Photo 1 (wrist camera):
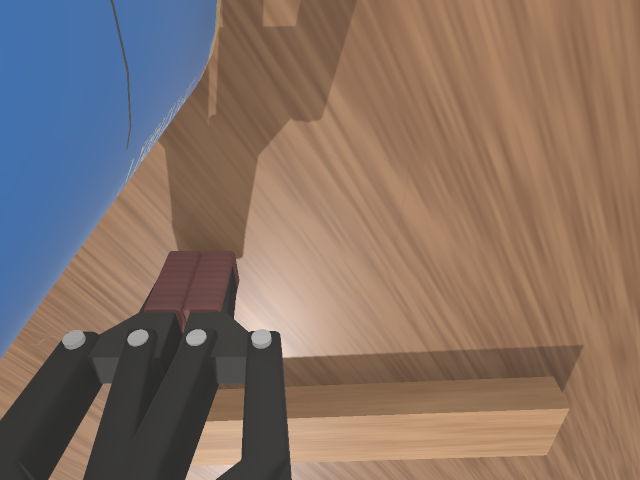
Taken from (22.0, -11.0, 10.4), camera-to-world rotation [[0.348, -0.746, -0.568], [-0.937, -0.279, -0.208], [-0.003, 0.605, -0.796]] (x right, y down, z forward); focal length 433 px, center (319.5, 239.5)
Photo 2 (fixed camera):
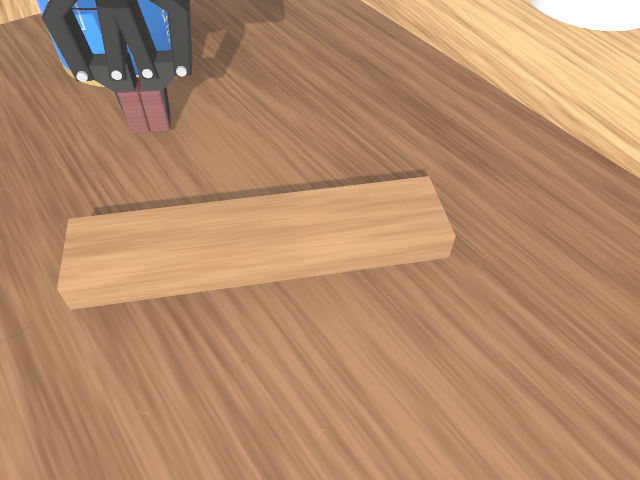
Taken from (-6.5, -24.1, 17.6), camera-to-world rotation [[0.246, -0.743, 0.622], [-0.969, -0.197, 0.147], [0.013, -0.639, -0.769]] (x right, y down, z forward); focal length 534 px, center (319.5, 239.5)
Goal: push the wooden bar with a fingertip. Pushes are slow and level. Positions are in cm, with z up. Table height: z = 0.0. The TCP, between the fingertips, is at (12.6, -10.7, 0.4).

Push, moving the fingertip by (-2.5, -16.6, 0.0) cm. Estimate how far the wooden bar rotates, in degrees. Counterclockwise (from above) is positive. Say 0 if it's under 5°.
-12

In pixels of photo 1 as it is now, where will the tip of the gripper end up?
(587, 414)

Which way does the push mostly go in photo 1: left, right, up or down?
right

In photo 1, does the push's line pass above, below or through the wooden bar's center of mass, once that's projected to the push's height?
Above it

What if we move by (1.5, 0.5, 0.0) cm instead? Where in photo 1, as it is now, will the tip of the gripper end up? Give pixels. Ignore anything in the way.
(197, 223)
